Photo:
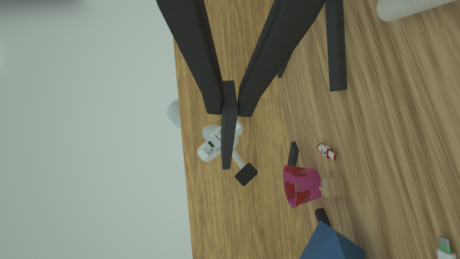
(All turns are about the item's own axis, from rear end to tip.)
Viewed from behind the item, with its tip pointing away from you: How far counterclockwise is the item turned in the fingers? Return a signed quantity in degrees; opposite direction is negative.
9
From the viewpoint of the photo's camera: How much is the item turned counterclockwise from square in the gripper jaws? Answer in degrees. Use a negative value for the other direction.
9
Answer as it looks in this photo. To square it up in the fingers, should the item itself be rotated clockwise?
yes
